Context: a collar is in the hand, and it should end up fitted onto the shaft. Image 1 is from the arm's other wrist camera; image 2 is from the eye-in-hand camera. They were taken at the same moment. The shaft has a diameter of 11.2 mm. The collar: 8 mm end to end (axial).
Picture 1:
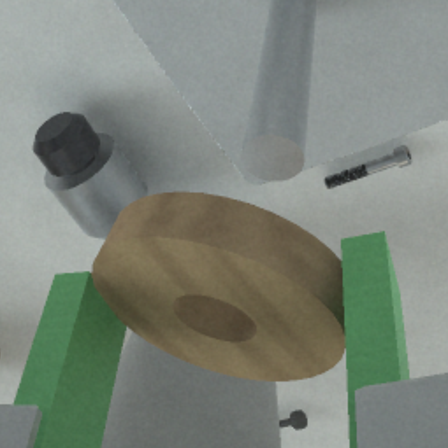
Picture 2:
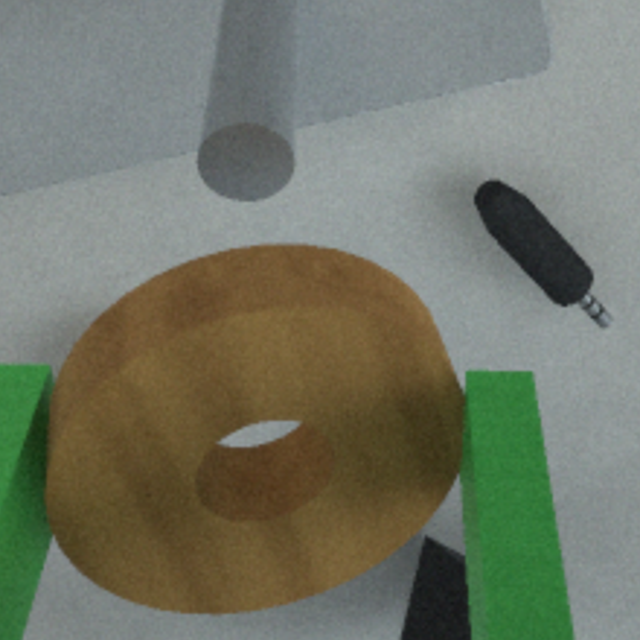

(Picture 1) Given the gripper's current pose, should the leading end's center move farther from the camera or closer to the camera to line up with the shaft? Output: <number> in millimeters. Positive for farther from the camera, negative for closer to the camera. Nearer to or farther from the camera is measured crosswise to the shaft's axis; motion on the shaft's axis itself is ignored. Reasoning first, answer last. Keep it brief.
Picture 1: leading end at (231,274), shaft at (272,158)
Picture 2: leading end at (253,399), shaft at (246,163)
Let g be the gap along the axis, d the offset away from picture 1's camera, and s the offset to the right in picture 1
s ≈ -3.6 mm
In picture 1 it looks 17.4 mm out along the axis: 0.68 g + 0.73 d + 0.02 s = 17.4
In picture 2 it looks 21.0 mm out along the axis: 0.62 g - 0.76 d - 0.2 s = 21.0
Solving: g = 29.0 mm, d = -3.1 mm
Answer: 3.1

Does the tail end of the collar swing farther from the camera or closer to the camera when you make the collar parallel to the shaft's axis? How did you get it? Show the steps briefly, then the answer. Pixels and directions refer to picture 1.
If it were straight, the collar would be seen about 53° from end-on
It's seen about 59° from end-on
Its tail end leans 59 - 53 = 6° farther from the camera, so its leading end points closer to the camera
Answer: Closer

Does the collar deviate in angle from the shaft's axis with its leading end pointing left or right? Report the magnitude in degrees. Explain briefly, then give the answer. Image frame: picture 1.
Leading end at (231,274)
10 mm back along its center line: (209,332)
If it were straight, that would be at (221,331)
The difference has a component of 12.3 px left
At about 7.56 px/mm, that's 12.3 / 7.56 = 1.6 mm
Its tail end leans asin(1.6 / 10) = 9° that way, so its leading end points right
Answer: 9° right

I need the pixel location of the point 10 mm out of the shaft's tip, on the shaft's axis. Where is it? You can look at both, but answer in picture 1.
(267,199)

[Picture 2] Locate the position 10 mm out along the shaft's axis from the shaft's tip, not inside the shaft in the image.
(240,223)

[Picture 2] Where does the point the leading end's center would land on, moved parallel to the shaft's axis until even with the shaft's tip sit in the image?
(267,191)

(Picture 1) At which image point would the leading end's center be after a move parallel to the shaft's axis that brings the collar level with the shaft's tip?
(254,142)
